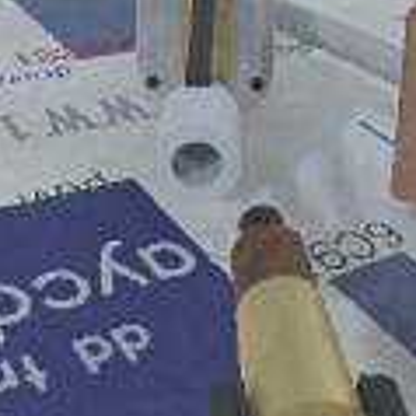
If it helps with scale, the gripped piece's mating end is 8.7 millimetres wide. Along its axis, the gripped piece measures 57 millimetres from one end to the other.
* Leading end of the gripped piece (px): [260, 223]
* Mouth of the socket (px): [197, 164]
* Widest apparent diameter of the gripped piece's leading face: 43 px
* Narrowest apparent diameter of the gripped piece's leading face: 36 px
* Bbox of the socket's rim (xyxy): [171, 141, 222, 187]
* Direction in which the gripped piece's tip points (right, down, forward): [0.00, -0.35, 0.94]
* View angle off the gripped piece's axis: 32°
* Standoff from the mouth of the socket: 2.4 mm
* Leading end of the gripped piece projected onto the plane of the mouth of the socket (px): [260, 216]
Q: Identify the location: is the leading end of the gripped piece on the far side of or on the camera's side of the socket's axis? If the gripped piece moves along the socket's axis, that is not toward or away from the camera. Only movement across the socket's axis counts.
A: Far side
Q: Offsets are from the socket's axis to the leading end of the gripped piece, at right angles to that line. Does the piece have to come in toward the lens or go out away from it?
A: in
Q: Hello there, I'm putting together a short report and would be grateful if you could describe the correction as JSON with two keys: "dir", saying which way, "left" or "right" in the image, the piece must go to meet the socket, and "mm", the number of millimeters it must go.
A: {"dir": "left", "mm": 11.9}
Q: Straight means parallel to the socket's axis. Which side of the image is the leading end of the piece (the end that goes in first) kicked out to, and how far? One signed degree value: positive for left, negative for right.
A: 4°
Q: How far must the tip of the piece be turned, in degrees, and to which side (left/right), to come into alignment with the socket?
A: 4 degrees, right
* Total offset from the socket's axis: 16.6 mm
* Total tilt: 4°
